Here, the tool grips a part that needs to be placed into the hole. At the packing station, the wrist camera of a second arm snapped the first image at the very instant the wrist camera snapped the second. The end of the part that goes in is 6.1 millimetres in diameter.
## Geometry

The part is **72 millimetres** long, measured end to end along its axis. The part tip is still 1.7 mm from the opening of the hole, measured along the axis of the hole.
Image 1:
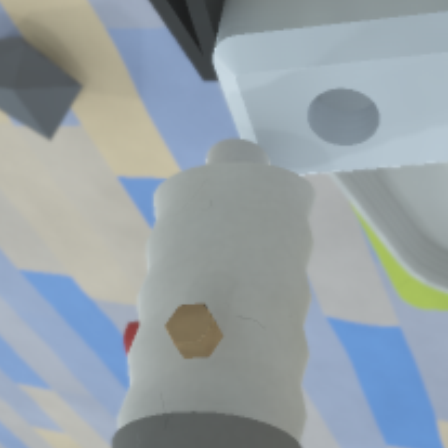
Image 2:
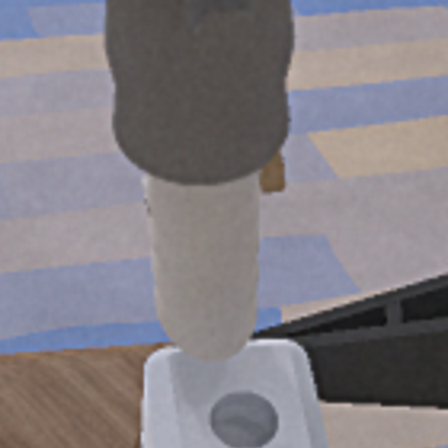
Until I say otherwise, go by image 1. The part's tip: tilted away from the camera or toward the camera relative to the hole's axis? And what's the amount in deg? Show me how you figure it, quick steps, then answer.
If it were straight, the part would be seen about 45° from end-on
It's seen about 49° from end-on
Its back end leans 49 - 45 = 4° away from the camera, so its tip points toward the camera
Answer: toward, 4°
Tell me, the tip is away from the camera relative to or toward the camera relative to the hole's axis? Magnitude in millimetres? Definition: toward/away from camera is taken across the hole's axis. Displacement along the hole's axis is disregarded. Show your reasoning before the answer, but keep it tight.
Image 1: tip at (238, 159), hole at (343, 118)
Image 2: tip at (206, 326), hole at (244, 420)
Let g be the gap along the axis, d the offset away from image 1's camera, and s the offset to the right in image 1
s ≈ -9.5 mm
In image 1 it looks 4.7 mm out along the axis: 0.66 g + 0.75 d + 0.07 s = 4.7
In image 2 it looks -5.5 mm across the axis (right is positive): -1.0 d - 0.02 s = -5.5
Solving: g = 1.7 mm, d = 5.7 mm
Answer: away, 5.7 mm
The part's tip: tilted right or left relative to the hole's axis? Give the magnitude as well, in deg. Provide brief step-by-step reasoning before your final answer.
Tip at (238, 159)
30 mm back along its center line: (209, 444)
If it were straight, that would be at (193, 431)
The difference has a component of 16.3 px right
At about 12.91 px/mm, that's 16.3 / 12.91 = 1.3 mm
Its back end leans asin(1.3 / 30) = 2° that way, so its tip points left
Answer: left, 2°
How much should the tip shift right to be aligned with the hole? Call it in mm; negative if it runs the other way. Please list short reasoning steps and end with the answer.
Tip at (238, 159), hole at (343, 118)
Gap along the axis ≈ 1.7 mm
Pushed straight in, it lands at (240, 147)
Its miss has a component of 98.7 px left
Scale that way ≈ 10.4 px/mm
Offset = 98.7 / 10.4 = 9.5 mm
Answer: 9.5
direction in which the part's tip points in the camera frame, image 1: [-0.01, -0.86, 0.51]
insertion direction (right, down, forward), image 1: [0.02, -0.82, 0.58]
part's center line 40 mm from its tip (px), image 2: (199, 34)
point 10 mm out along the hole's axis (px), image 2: (253, 363)
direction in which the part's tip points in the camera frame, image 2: [0.02, 0.57, 0.82]
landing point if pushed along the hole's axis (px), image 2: (205, 335)
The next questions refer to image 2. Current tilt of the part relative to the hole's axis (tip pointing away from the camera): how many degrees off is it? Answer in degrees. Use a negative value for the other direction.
2
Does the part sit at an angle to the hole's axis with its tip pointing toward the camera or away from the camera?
away
